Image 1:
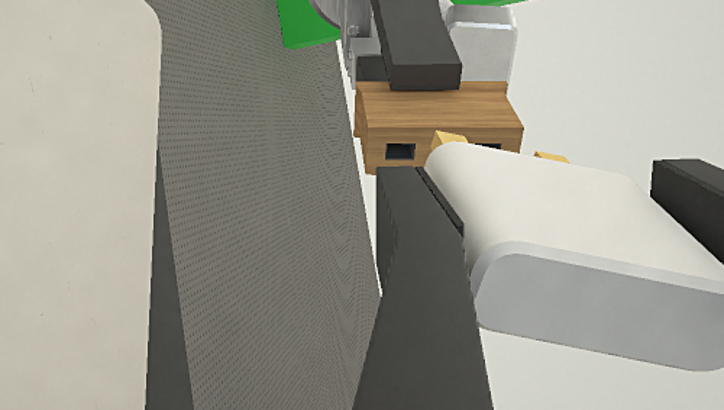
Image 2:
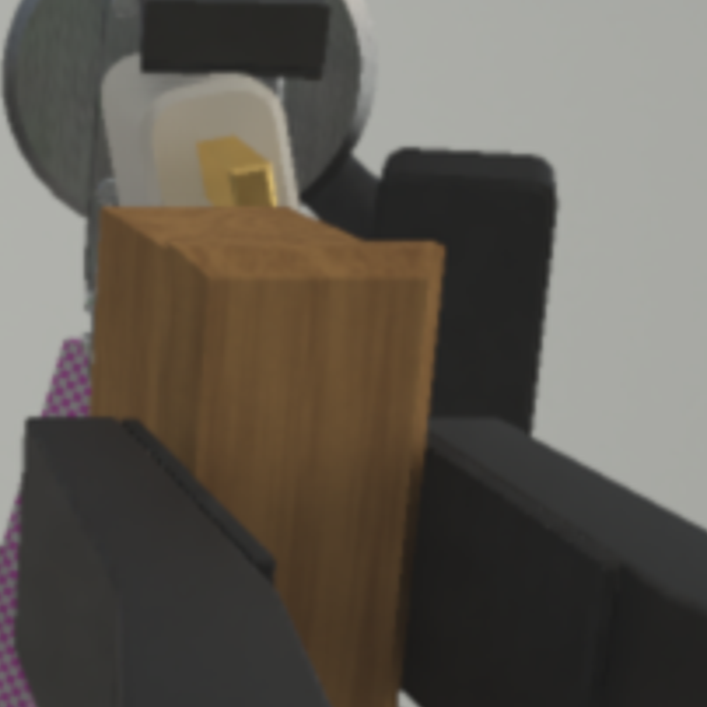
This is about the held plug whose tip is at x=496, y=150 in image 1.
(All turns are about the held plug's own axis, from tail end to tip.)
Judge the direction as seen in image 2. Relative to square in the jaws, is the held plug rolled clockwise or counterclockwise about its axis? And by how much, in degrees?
Counterclockwise, 13.3 deg
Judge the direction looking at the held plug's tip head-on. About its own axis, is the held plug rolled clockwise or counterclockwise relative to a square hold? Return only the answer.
Counterclockwise
